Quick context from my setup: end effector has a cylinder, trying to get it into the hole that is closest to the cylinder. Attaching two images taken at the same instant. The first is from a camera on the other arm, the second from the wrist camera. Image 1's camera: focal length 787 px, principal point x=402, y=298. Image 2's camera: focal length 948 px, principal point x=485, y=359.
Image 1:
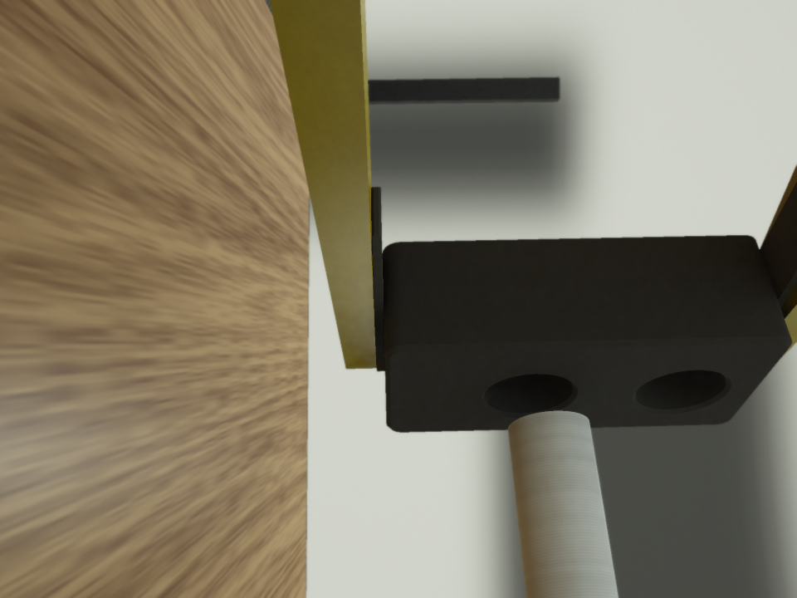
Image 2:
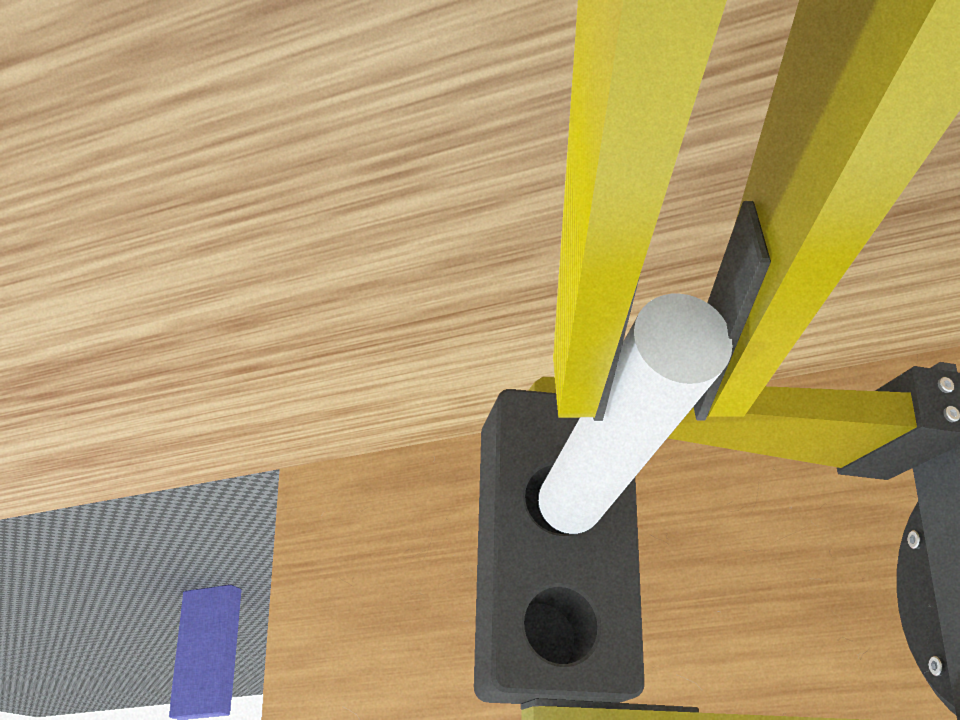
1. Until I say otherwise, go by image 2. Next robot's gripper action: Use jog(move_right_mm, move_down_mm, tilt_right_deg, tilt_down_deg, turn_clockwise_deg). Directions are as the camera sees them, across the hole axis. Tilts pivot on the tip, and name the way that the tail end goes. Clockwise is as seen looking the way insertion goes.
jog(-0.6, -2.5, 4, 0, 0)
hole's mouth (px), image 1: x=529, y=397
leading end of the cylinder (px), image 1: x=548, y=426
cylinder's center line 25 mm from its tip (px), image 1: x=569, y=577
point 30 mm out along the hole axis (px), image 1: x=552, y=569
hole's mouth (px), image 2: x=560, y=497
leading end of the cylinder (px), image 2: x=570, y=501
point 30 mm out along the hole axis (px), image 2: x=599, y=452
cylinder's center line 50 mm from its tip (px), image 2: x=629, y=415
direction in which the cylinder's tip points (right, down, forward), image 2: [-0.11, 0.42, 0.90]
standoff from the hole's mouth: 0.0060 m
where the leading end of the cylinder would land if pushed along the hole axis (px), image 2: x=563, y=509
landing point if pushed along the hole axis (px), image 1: x=543, y=394
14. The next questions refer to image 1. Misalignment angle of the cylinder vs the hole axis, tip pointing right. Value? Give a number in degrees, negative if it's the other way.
0
